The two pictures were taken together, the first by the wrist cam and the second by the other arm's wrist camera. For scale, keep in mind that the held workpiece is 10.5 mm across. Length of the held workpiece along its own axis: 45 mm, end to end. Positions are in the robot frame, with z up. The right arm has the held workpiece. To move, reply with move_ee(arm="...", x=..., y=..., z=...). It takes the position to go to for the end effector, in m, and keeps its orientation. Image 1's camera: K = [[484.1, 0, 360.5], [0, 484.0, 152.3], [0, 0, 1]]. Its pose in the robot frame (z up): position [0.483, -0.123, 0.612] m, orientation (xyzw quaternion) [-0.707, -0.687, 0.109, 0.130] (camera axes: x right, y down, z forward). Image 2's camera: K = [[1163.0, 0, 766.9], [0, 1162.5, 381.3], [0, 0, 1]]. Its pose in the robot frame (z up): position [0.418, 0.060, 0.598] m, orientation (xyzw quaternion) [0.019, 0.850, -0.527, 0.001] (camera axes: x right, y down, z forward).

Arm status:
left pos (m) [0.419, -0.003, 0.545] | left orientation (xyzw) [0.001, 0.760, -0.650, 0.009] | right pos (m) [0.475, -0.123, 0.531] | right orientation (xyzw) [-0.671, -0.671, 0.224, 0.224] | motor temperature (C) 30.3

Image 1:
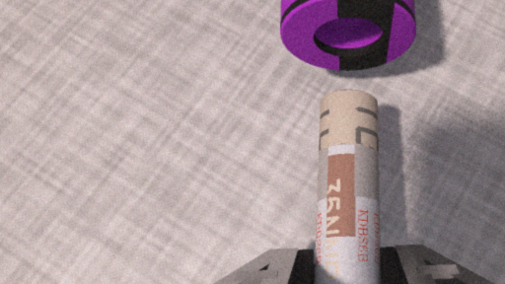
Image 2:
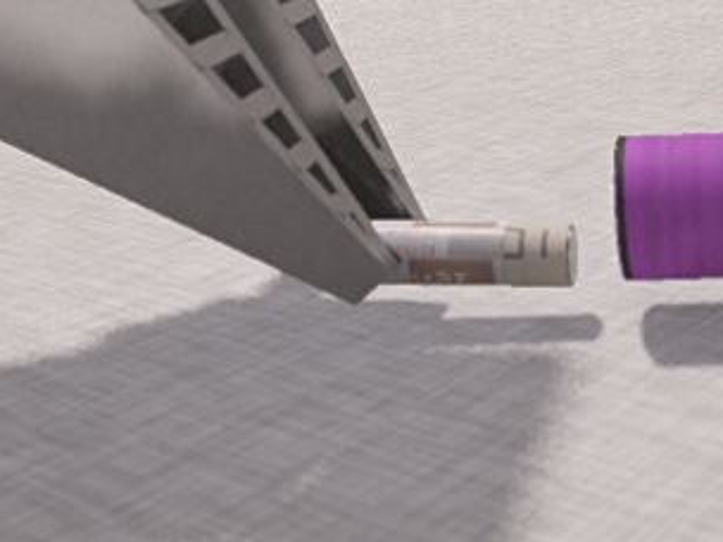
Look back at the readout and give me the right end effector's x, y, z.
[0.475, -0.123, 0.531]
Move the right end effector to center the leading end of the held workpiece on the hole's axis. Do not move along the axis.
move_ee(arm="right", x=0.475, y=-0.123, z=0.539)
